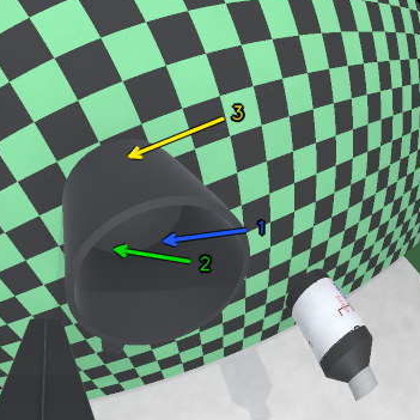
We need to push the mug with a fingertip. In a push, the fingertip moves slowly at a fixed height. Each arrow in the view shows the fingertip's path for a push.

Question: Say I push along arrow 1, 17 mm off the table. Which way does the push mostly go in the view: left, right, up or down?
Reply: left

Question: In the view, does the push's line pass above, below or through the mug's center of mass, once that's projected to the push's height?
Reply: Below it

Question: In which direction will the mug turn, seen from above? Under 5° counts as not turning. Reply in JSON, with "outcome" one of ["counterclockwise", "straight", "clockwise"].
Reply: {"outcome": "clockwise"}
